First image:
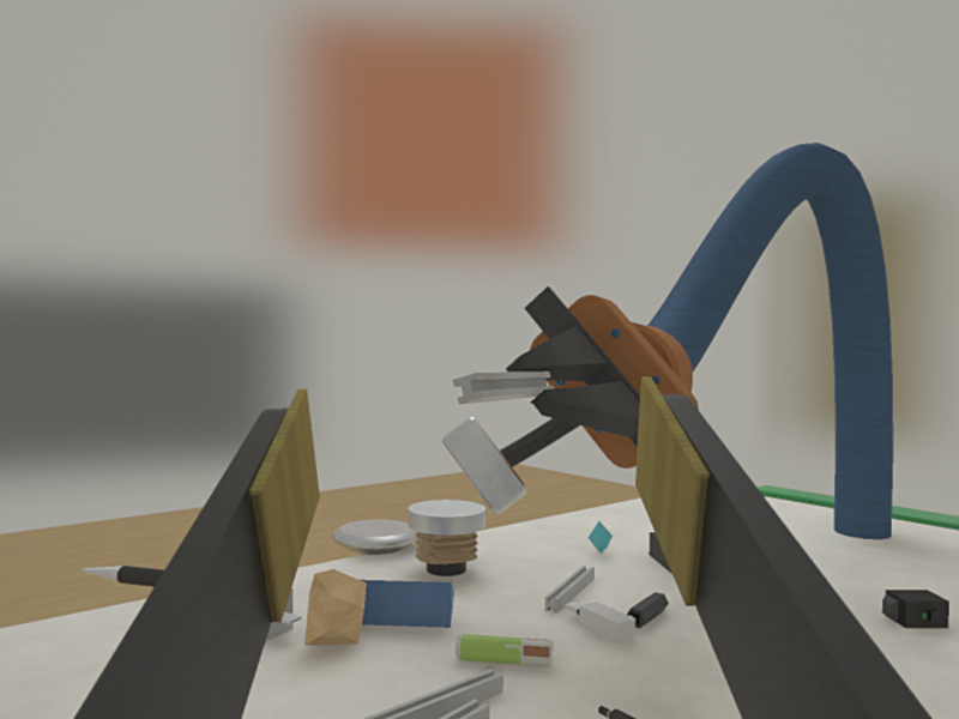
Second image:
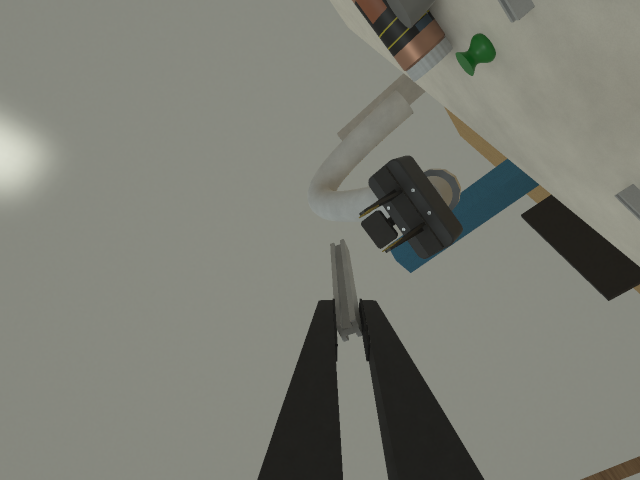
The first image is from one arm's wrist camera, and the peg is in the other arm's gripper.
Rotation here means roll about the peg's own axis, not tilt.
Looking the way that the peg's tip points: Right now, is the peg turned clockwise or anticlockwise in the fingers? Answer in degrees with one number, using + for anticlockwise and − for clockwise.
23.5
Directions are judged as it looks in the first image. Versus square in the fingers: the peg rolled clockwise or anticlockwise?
Clockwise
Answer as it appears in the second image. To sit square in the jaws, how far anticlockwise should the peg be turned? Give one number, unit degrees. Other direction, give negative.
-23.5
